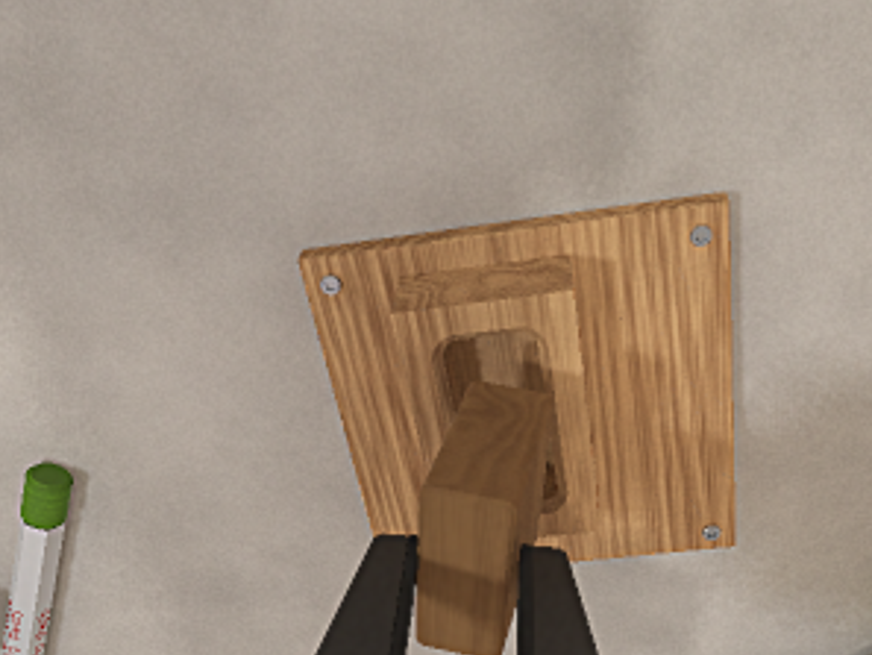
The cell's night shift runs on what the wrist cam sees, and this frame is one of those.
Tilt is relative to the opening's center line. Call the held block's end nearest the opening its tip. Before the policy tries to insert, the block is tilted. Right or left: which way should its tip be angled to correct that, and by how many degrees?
Left, 11 degrees

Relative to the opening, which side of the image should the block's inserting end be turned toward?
Left

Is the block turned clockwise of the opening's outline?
Yes.

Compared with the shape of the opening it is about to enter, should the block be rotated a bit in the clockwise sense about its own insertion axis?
No

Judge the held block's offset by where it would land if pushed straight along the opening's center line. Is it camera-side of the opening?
No.

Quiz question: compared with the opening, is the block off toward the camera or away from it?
Away from it

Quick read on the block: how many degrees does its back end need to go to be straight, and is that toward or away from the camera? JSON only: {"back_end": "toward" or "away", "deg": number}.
{"back_end": "toward", "deg": 3}
